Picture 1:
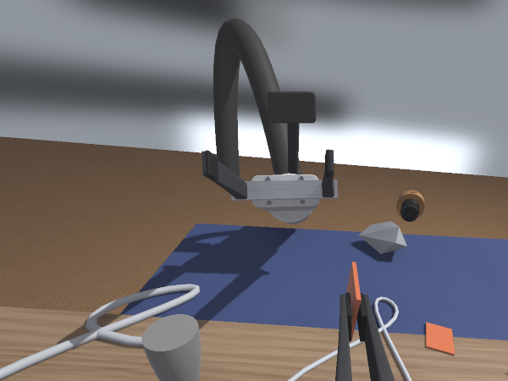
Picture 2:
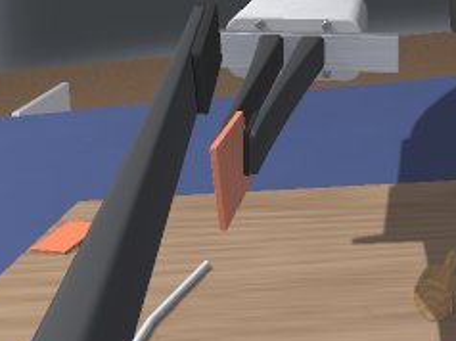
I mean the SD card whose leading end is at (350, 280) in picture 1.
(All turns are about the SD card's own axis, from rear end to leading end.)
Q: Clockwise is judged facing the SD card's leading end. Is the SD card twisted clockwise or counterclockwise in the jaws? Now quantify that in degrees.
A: Counterclockwise, 7 deg

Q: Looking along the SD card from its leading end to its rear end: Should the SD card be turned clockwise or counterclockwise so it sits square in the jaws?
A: Clockwise

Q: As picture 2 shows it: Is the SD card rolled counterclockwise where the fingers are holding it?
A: Yes
